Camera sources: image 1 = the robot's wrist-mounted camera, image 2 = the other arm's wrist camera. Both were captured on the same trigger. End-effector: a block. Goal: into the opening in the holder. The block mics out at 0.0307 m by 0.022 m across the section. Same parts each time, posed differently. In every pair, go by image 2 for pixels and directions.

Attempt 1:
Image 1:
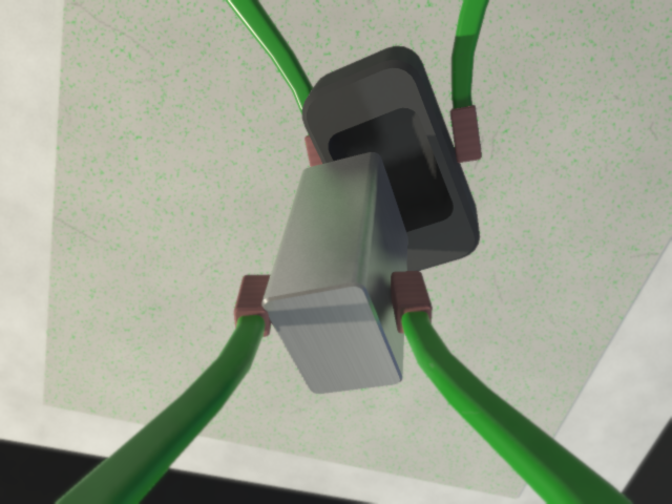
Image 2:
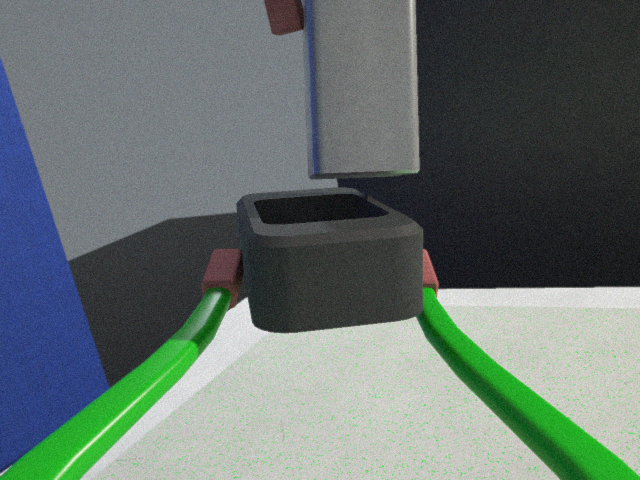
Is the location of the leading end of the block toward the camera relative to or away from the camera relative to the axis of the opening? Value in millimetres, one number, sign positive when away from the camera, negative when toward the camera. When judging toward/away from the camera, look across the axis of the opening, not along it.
4.2
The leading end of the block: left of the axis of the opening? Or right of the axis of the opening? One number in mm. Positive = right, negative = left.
10.1
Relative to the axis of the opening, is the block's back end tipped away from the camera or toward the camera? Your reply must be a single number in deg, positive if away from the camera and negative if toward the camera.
8
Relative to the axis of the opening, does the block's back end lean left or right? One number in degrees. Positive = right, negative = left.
0
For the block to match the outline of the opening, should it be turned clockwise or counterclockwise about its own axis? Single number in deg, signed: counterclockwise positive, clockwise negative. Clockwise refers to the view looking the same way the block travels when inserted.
6
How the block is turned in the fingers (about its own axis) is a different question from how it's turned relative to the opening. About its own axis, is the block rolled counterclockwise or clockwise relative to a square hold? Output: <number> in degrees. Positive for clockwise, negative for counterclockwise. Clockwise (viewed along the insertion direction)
-18
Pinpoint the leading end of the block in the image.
[358, 176]
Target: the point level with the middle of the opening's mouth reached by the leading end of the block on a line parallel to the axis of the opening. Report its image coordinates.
[359, 202]

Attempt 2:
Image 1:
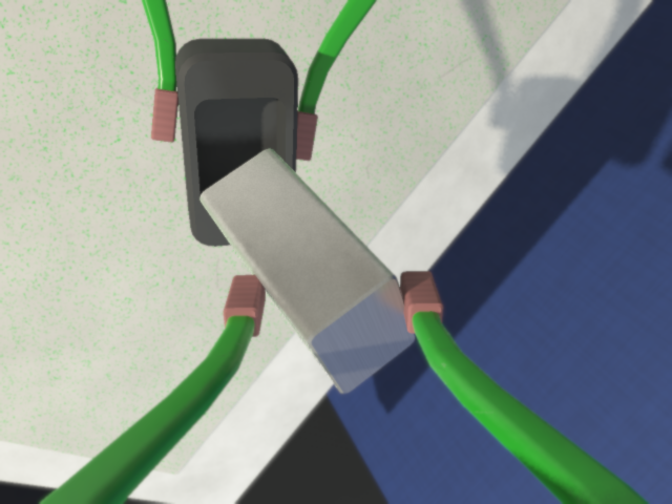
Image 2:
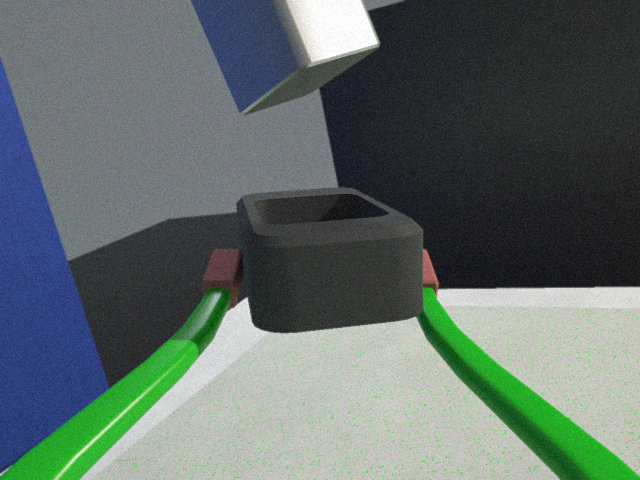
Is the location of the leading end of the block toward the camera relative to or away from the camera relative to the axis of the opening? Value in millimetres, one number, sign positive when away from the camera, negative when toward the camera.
2.8
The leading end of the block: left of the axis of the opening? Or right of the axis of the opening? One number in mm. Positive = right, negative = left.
-0.4
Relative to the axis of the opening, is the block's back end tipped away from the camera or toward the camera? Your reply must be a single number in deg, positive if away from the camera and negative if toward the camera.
6
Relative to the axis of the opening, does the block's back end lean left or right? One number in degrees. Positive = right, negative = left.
-20
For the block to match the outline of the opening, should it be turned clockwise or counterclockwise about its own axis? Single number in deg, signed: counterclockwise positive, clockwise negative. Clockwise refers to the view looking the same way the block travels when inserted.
-26
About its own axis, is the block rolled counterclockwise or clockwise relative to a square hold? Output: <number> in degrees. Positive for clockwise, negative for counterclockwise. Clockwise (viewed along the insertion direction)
-16
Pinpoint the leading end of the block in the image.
[307, 83]
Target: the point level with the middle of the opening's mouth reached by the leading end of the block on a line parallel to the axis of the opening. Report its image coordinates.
[313, 205]

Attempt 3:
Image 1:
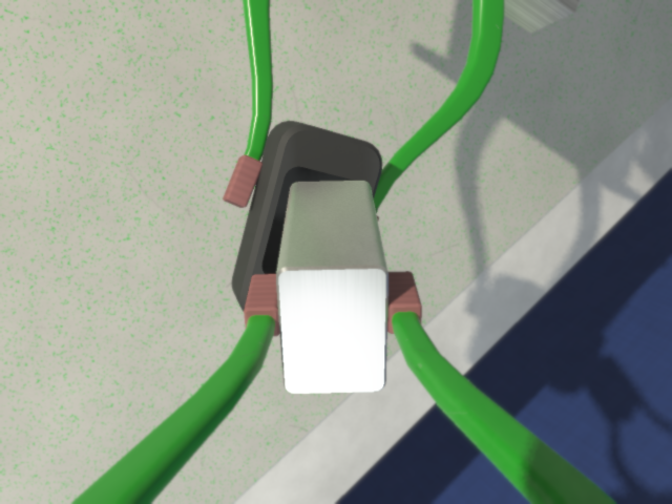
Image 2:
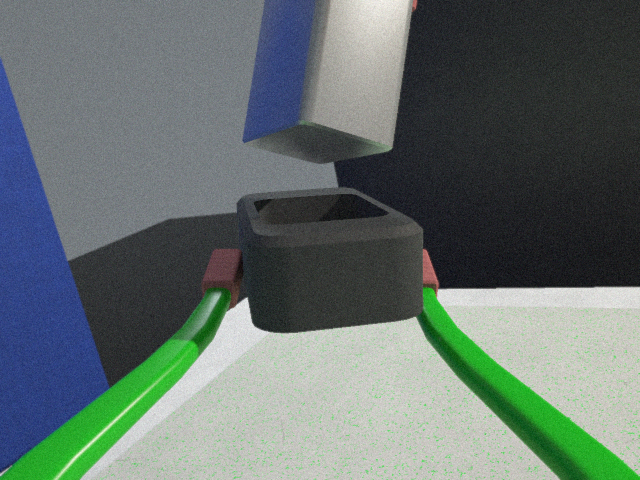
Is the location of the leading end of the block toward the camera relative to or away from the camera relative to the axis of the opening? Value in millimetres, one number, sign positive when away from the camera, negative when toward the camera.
-2.6
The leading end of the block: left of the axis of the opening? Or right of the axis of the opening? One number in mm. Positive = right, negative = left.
0.0
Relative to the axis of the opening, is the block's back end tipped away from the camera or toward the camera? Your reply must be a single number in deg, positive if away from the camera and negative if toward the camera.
16
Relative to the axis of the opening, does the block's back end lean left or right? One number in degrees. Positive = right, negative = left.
11
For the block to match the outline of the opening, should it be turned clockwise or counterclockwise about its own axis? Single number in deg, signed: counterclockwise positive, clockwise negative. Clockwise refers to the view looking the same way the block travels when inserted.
-19
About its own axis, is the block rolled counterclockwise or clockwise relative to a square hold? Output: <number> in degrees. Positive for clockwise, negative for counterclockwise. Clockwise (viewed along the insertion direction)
0
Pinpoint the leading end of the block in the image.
[312, 147]
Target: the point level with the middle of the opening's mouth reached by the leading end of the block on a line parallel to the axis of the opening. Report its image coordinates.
[315, 209]

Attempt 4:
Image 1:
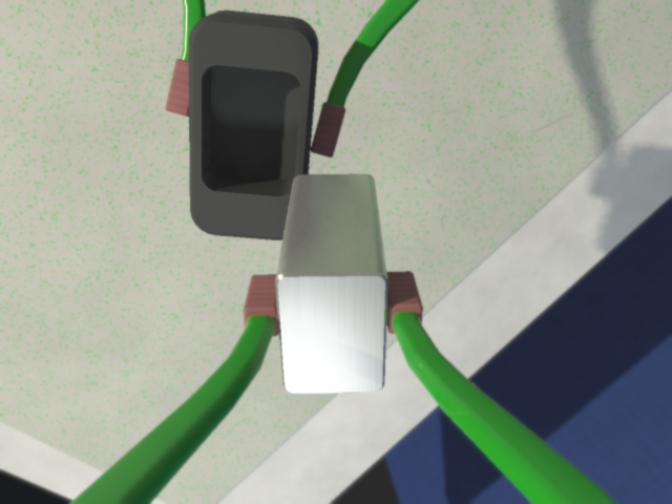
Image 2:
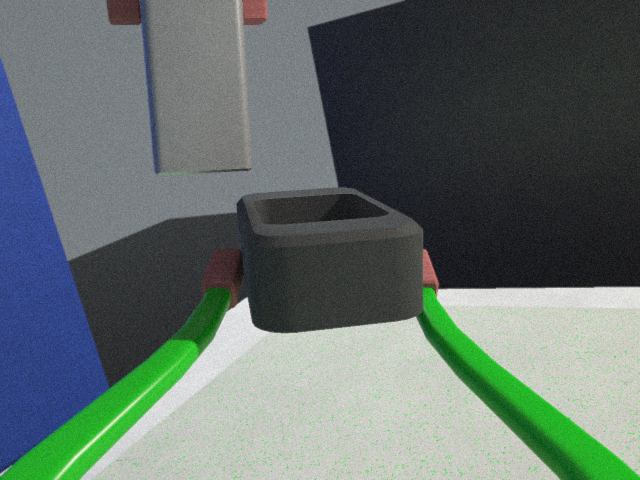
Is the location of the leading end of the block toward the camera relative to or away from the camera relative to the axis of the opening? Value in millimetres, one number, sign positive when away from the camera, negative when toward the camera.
19.8
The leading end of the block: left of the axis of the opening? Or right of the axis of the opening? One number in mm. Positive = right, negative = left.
-26.6
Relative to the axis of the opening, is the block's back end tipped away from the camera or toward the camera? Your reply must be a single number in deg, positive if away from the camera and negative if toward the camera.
4
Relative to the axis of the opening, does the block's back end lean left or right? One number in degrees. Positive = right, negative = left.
1
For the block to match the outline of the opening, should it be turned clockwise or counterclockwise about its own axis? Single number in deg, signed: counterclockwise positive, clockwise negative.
-7
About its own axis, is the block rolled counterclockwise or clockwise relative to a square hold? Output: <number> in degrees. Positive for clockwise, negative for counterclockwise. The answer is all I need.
0
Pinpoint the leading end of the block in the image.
[199, 171]
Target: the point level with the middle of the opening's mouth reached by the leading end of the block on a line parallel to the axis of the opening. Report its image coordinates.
[202, 201]

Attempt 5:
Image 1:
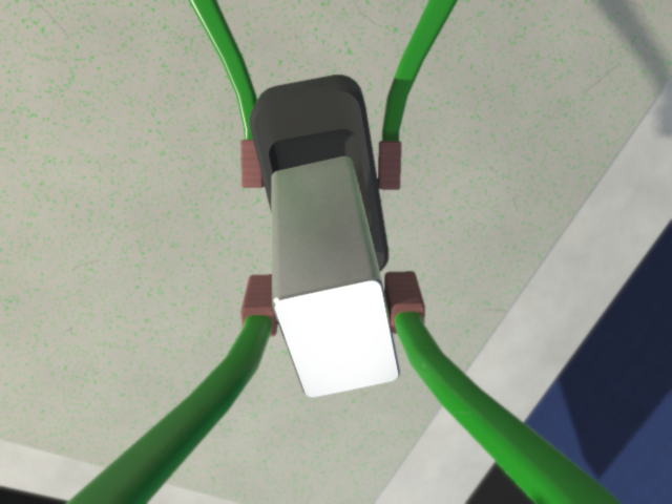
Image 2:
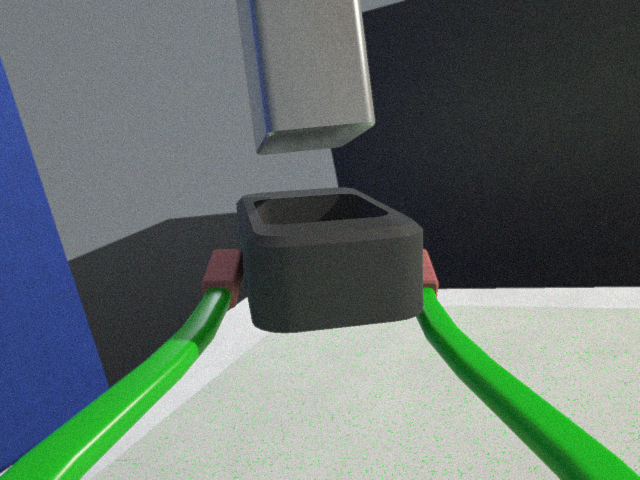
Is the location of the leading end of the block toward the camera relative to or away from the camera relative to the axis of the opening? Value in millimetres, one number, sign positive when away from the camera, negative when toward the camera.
0.4
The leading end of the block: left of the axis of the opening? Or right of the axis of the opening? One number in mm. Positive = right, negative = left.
-0.3
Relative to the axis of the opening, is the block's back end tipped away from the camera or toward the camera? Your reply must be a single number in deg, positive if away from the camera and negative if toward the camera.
11
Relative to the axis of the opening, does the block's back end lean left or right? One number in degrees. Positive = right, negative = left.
-5
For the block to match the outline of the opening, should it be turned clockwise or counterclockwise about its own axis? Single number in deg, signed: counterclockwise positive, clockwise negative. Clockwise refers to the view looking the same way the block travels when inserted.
-1
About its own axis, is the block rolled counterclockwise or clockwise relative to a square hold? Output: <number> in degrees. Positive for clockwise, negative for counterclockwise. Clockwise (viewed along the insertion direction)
-11
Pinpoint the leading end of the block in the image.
[310, 141]
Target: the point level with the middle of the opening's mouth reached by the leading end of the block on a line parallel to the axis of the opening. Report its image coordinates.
[313, 206]
